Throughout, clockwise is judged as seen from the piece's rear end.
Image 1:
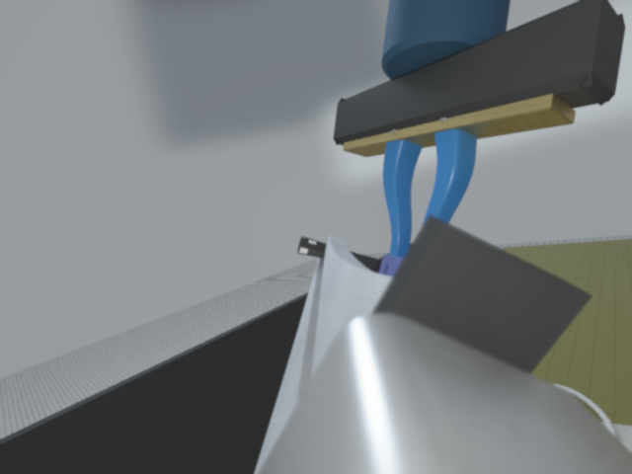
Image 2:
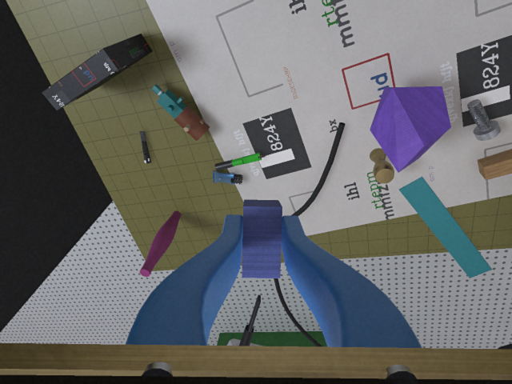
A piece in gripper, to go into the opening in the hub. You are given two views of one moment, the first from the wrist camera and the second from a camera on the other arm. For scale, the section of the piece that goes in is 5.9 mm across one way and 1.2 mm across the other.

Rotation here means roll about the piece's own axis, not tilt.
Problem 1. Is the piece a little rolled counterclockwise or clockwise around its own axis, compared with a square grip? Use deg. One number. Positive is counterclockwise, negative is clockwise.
21
